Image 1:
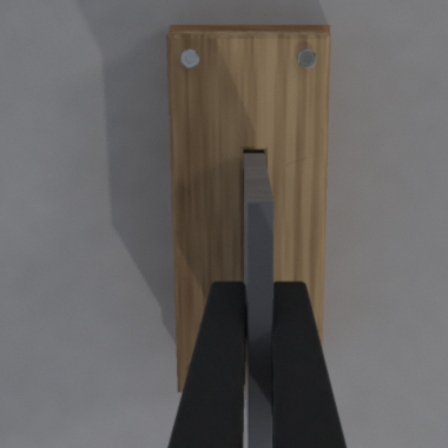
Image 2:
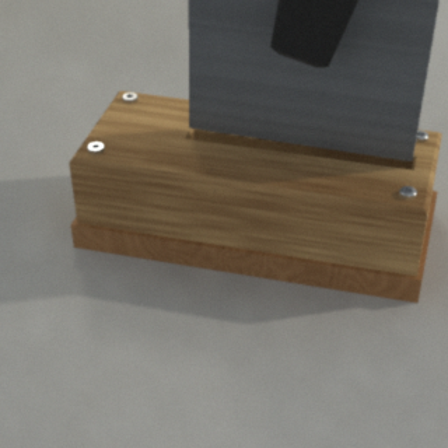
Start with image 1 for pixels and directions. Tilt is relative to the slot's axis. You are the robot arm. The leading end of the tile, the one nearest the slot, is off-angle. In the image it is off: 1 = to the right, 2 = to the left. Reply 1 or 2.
2

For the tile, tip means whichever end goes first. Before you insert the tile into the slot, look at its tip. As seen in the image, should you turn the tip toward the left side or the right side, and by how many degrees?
The right side, 2 degrees
